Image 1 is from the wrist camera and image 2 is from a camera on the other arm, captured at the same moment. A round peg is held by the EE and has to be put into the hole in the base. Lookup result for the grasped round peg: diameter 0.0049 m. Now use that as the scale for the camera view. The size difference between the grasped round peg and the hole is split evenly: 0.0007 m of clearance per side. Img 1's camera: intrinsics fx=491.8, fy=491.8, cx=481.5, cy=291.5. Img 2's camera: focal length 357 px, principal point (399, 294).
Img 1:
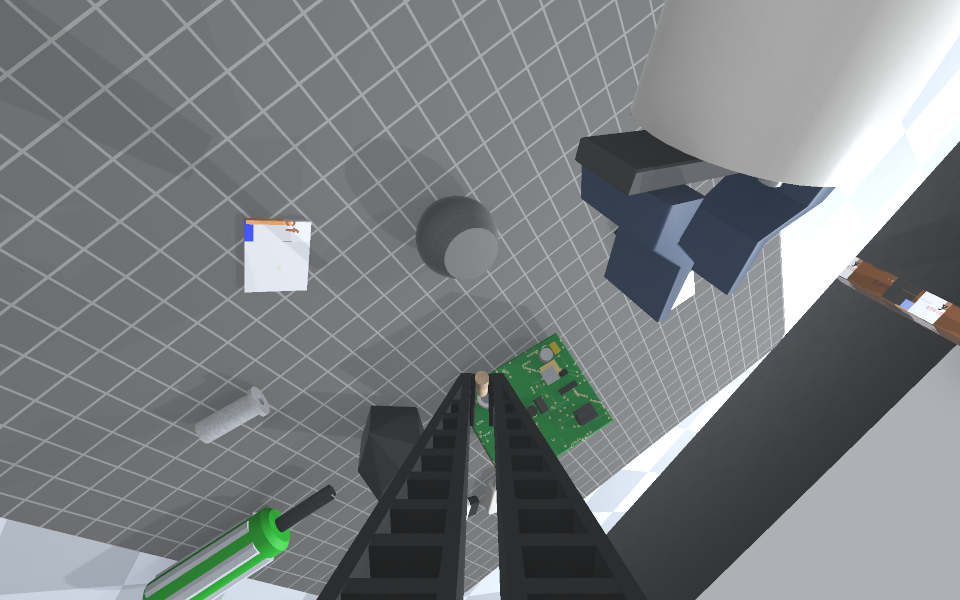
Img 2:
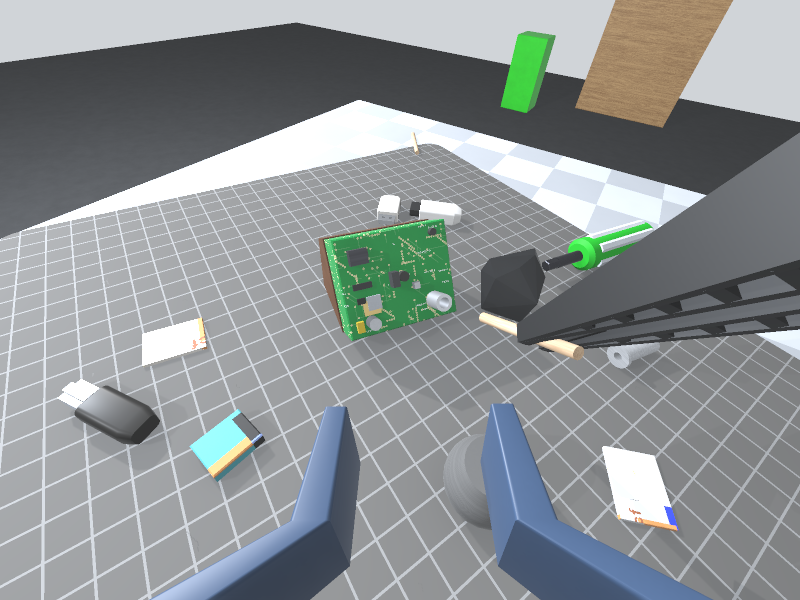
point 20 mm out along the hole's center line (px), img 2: (462, 309)

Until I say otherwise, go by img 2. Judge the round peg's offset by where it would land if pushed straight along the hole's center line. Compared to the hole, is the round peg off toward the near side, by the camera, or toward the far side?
Toward the far side, 2.6 mm.

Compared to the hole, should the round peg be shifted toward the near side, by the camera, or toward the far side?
Toward the near side, 2.6 mm.
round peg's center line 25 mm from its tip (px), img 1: (481, 386)
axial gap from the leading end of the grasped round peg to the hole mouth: 35.1 mm
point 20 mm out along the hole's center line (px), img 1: (487, 394)
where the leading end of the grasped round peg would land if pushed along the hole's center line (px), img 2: (448, 304)
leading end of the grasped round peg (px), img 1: (481, 391)
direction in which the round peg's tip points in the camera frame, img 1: [0.00, 0.28, 0.96]
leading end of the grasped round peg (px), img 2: (483, 317)
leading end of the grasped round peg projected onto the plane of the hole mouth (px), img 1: (481, 397)
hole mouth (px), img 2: (444, 302)
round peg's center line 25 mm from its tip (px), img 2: (518, 330)
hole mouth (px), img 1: (486, 397)
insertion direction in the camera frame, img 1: [0.00, 0.28, 0.96]
